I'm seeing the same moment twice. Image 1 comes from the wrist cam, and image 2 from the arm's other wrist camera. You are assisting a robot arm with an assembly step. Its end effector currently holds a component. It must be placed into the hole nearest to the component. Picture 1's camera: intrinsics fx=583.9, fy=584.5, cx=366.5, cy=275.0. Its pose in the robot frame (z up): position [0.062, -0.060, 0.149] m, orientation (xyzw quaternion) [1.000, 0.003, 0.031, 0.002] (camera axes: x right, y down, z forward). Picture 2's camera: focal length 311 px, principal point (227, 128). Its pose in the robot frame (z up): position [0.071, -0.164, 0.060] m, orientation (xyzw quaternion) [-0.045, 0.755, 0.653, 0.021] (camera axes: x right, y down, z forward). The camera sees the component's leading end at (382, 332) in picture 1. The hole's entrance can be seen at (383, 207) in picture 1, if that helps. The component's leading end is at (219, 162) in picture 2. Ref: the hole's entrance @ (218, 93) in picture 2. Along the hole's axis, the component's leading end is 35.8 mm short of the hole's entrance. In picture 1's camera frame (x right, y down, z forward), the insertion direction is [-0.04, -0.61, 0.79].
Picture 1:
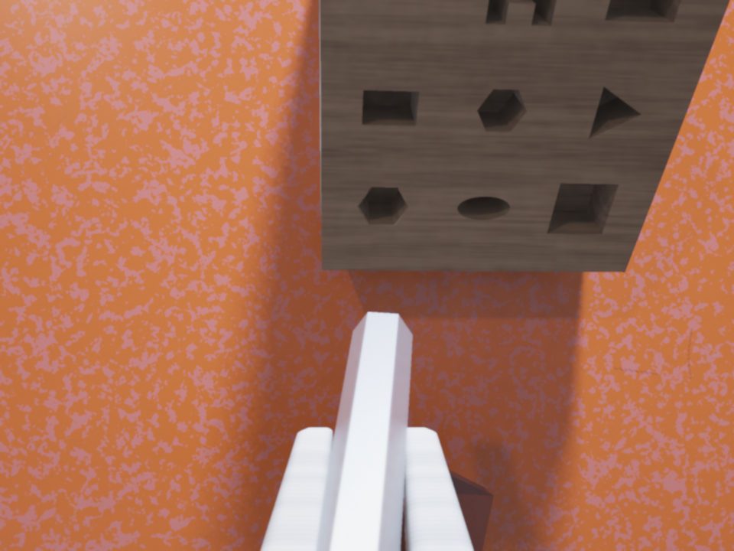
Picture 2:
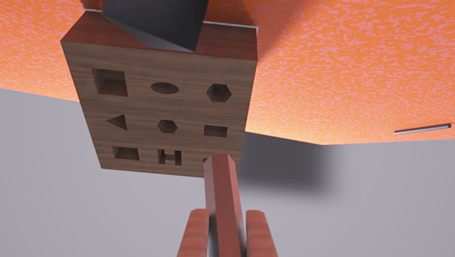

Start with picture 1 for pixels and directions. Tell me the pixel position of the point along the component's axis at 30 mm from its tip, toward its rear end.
(362, 504)
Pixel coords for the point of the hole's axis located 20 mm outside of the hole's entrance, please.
(391, 264)
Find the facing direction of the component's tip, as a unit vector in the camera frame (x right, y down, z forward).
[0.10, -0.59, 0.80]
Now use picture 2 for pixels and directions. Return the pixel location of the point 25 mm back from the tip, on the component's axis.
(227, 242)
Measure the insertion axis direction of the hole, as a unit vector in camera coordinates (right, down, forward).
[0.05, -0.70, 0.71]
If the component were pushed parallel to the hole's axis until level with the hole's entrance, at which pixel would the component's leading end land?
(225, 90)
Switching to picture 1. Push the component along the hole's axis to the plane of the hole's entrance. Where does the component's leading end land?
(371, 215)
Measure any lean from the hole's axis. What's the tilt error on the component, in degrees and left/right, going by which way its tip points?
8.3° right
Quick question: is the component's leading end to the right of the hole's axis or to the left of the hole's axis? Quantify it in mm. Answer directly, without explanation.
Left, 2.7 mm
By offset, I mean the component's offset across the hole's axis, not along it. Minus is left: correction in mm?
2.7 mm
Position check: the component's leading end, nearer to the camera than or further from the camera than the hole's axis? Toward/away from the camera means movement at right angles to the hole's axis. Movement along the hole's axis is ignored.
Further
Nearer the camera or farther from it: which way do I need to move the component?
Nearer the camera.
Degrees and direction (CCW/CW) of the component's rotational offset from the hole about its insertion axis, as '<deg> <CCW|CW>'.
2.5 CCW
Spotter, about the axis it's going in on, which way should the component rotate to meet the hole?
Clockwise
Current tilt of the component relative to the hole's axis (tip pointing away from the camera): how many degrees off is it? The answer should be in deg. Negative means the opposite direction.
1.5
